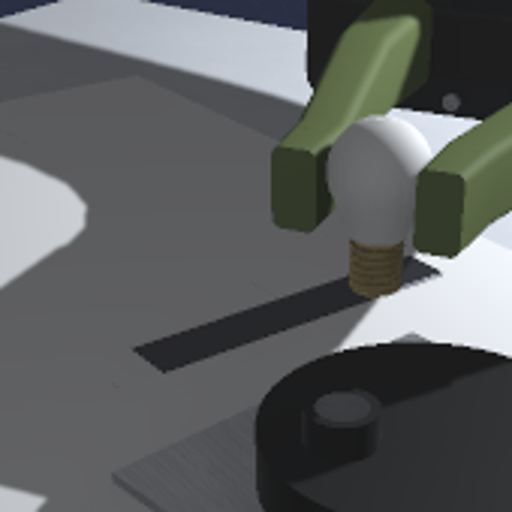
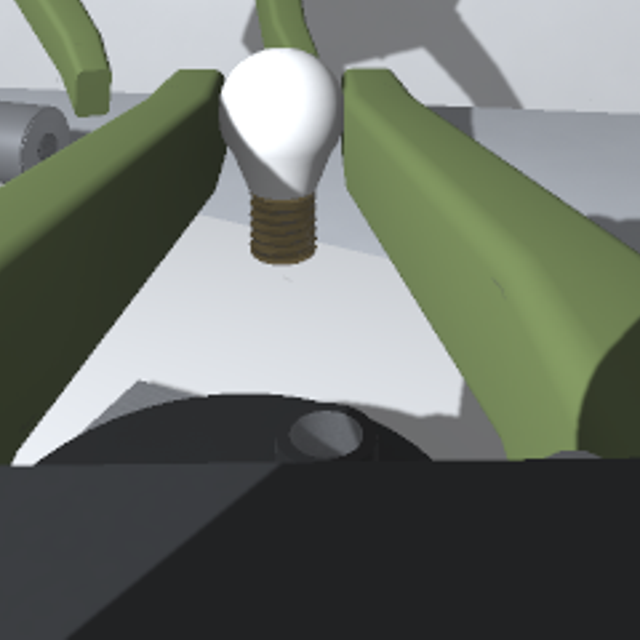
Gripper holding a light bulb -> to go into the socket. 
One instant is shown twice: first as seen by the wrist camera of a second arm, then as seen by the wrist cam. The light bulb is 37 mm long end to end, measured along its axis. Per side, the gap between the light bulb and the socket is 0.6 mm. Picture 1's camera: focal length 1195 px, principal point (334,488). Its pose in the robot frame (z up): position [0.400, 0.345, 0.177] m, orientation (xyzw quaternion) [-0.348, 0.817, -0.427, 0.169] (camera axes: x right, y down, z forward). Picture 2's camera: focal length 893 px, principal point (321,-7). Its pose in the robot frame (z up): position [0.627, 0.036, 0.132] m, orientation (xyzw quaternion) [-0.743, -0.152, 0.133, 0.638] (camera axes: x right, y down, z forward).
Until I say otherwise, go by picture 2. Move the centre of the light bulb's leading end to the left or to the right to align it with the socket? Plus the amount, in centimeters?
0.8 cm right
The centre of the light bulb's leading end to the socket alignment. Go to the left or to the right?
Right
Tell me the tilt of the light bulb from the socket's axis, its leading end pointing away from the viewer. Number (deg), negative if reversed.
0
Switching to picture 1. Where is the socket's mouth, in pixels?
(342,407)
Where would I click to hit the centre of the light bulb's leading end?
(375,286)
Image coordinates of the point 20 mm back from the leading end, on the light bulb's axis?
(379,198)
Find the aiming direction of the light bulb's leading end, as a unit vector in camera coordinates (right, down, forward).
[-0.02, 0.82, 0.58]
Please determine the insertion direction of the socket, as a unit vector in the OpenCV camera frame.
[-0.02, 0.82, 0.58]
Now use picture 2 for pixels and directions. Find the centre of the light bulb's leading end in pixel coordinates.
(283,251)
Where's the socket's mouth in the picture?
(326,433)
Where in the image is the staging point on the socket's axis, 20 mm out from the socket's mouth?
(326,330)
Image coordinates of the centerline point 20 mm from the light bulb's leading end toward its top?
(282,142)
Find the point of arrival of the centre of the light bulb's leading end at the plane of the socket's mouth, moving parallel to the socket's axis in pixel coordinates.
(285,426)
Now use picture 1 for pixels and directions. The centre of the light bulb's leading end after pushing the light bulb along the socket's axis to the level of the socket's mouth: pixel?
(369,418)
